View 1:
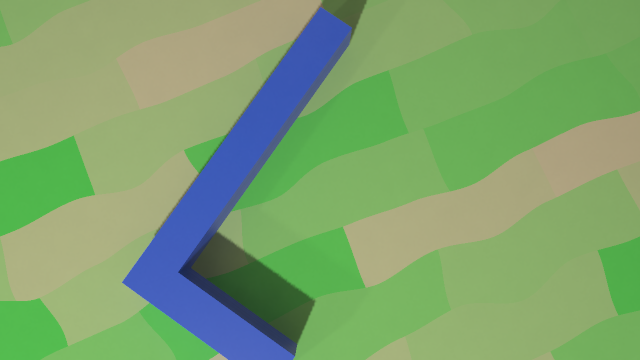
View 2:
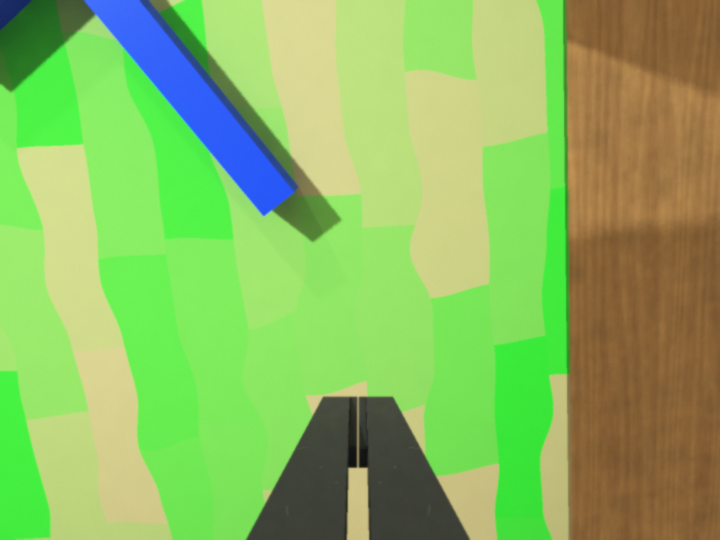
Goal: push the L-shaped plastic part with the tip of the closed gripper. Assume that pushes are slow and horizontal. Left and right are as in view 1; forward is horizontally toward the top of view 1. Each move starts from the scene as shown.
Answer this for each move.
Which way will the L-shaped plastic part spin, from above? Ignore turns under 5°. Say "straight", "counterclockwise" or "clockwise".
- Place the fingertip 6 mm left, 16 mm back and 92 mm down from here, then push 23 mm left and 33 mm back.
straight
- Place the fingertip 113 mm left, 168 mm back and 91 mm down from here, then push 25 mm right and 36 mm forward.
straight
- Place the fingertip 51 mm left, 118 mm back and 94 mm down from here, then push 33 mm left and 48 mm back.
clockwise
